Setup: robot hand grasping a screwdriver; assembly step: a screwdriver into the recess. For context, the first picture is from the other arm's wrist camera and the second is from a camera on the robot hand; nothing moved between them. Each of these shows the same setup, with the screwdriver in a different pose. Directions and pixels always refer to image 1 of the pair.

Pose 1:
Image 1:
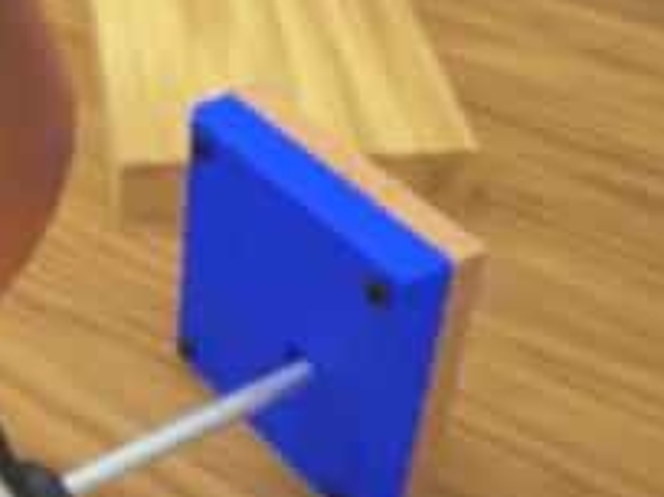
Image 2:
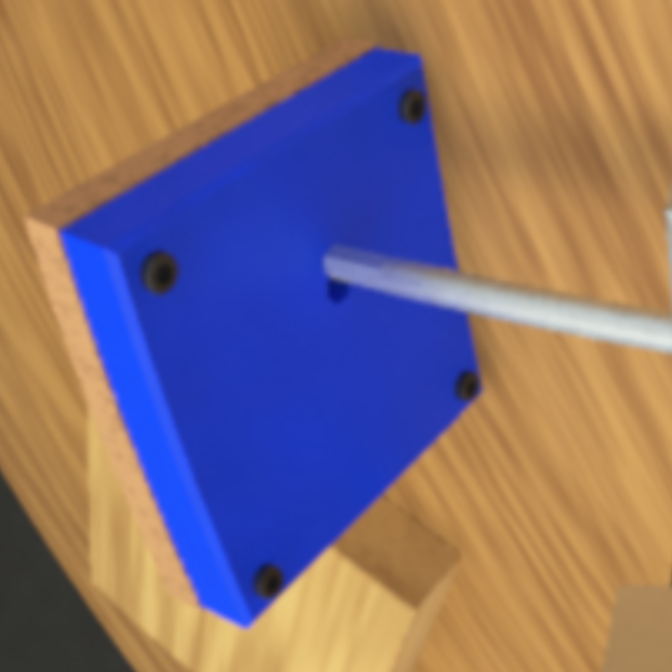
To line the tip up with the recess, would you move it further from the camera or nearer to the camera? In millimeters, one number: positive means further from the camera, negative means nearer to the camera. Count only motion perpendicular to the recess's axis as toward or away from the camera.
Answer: +3
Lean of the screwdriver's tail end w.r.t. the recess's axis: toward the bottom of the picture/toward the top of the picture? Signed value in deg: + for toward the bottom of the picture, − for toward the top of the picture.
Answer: +2
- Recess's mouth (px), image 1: (294, 359)
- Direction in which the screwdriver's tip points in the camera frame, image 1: [0.84, -0.37, 0.40]
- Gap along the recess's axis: 1 mm

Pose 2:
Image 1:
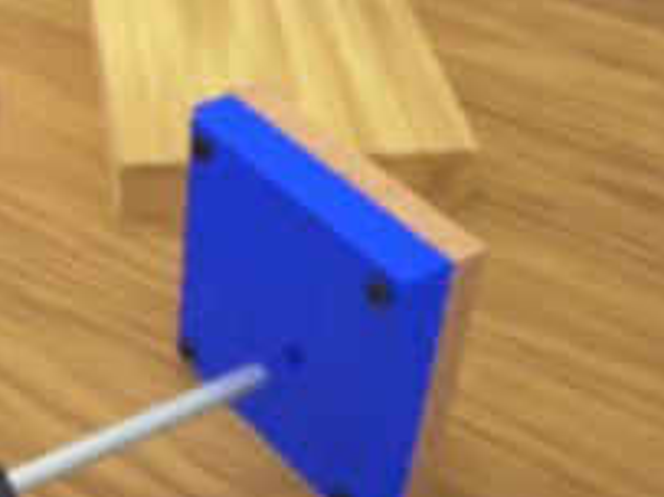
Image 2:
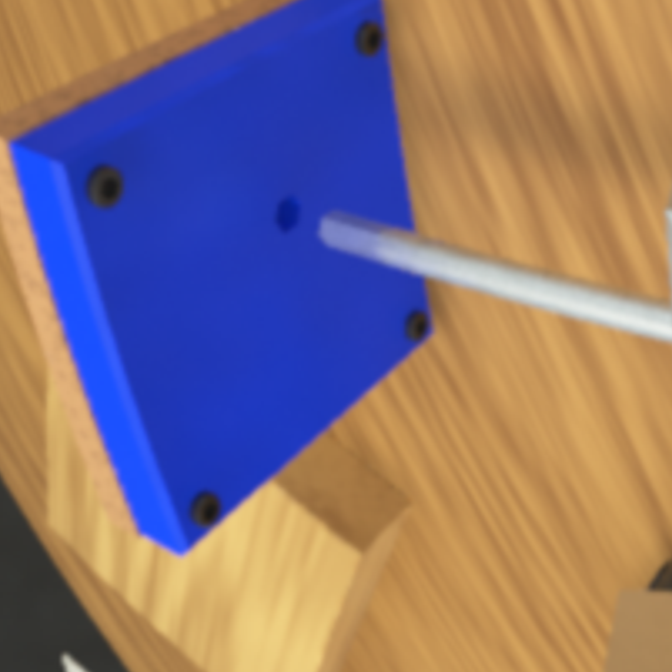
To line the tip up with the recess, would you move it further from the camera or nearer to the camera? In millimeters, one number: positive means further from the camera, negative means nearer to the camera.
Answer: 0
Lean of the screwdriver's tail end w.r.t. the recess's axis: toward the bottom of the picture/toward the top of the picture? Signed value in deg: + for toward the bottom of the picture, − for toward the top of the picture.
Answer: 0
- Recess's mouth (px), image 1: (294, 359)
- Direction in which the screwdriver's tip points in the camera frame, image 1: [0.86, -0.35, 0.38]
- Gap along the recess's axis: 8 mm

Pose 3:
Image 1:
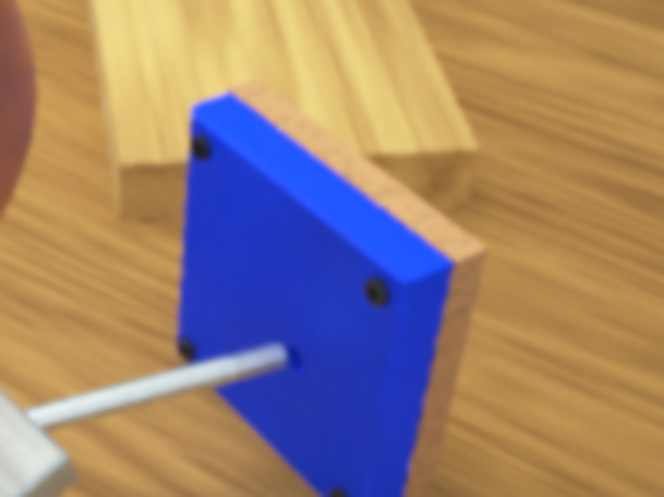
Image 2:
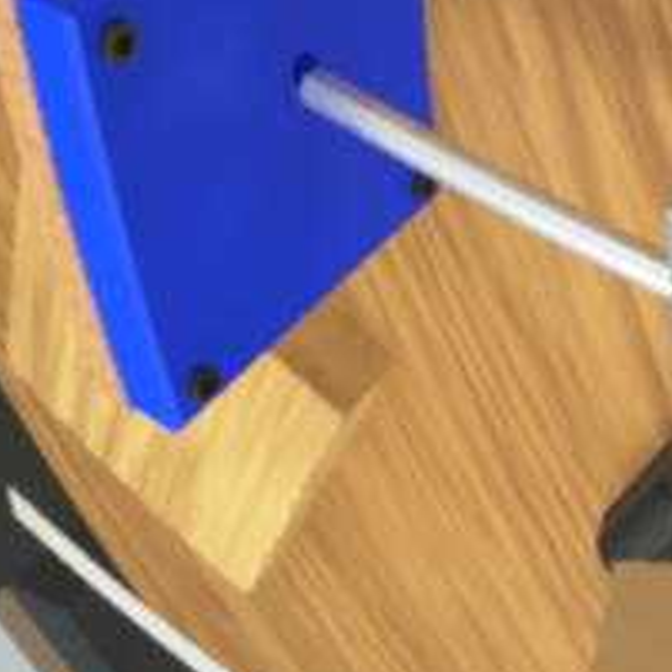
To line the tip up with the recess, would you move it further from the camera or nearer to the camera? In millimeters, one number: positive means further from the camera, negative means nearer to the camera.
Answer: +3
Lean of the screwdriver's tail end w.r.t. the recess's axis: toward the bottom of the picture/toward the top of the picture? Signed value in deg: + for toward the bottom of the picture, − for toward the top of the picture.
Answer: -8
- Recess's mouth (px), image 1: (294, 359)
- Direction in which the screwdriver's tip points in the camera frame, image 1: [0.94, -0.24, 0.25]
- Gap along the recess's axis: 4 mm
